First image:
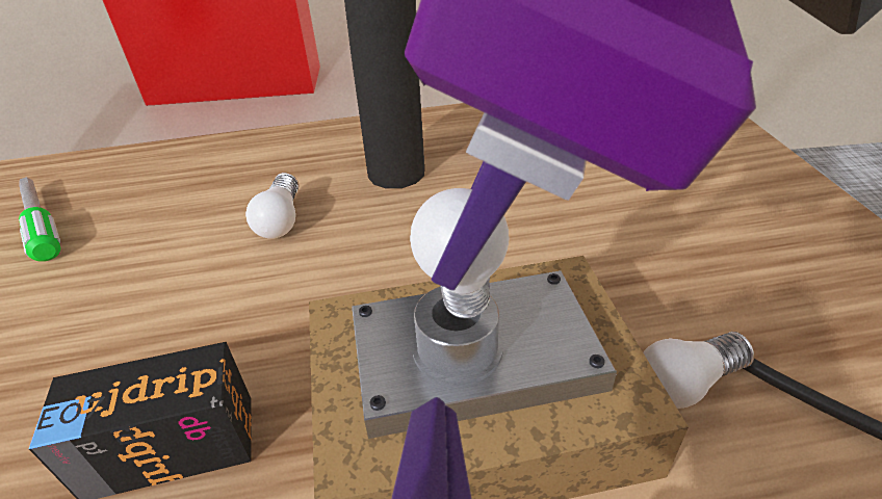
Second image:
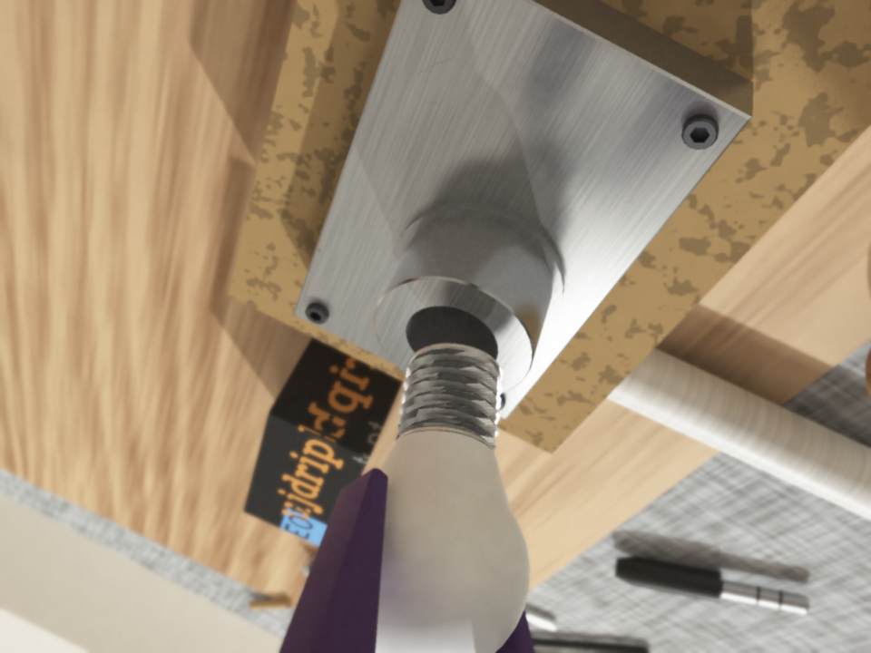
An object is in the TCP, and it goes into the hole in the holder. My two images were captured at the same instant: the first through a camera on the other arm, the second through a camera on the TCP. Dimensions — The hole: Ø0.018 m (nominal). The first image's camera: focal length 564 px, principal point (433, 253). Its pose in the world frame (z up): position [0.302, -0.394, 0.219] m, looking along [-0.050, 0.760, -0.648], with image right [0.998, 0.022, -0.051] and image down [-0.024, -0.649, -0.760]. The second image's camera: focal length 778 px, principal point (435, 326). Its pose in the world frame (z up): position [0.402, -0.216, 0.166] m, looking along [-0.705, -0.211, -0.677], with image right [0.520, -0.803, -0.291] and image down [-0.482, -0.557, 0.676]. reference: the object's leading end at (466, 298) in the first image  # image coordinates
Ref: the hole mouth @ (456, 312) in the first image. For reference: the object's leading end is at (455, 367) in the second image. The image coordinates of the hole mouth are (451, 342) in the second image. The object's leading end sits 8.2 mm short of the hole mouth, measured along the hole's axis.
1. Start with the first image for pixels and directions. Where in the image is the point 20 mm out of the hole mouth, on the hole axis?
(454, 272)
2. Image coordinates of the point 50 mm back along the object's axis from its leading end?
(455, 207)
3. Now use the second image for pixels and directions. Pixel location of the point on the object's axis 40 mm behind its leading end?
(426, 597)
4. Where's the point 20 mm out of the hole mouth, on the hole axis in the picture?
(418, 423)
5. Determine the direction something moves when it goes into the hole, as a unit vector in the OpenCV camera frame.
[0.29, -0.68, 0.68]
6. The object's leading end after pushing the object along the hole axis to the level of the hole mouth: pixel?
(467, 335)
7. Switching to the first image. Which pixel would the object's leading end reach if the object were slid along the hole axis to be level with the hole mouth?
(467, 314)
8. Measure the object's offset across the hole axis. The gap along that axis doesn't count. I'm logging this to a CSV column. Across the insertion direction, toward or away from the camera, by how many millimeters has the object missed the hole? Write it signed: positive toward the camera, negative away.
1.1
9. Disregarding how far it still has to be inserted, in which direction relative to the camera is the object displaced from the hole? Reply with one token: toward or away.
toward
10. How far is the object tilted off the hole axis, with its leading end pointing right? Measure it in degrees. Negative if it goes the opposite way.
3
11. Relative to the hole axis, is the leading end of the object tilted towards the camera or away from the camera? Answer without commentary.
Away
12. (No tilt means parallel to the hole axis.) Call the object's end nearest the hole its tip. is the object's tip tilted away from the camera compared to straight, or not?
yes
